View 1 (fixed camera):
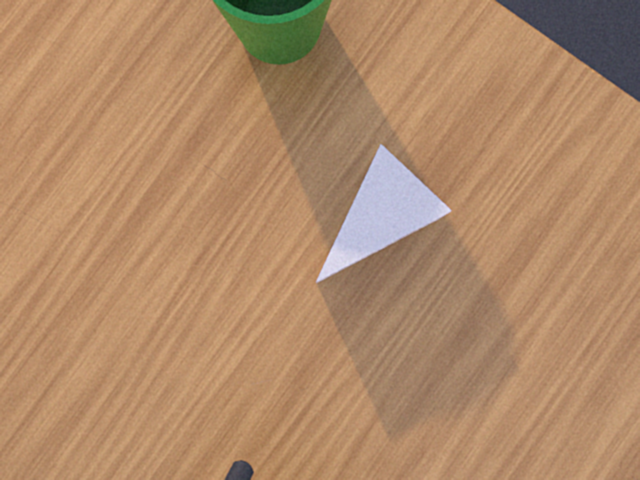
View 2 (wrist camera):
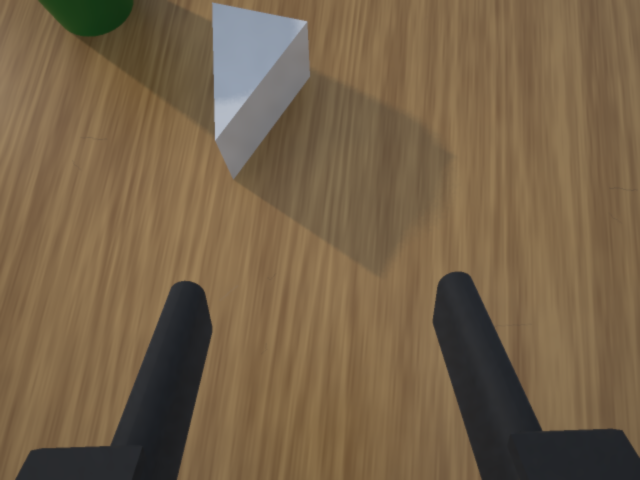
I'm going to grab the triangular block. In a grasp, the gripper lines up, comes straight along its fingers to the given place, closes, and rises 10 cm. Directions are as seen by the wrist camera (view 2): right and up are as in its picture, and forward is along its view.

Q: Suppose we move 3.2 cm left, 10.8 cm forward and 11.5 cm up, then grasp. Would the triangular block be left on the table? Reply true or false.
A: false

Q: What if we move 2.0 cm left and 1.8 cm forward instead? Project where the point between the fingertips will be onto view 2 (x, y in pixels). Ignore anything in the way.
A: (257, 295)

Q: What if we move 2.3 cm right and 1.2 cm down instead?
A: (403, 346)
